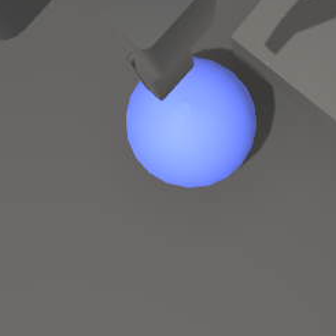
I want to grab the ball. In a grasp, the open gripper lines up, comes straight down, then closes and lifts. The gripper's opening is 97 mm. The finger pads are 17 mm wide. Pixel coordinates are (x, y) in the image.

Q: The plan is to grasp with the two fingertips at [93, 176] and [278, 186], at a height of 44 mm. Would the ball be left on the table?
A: Yes
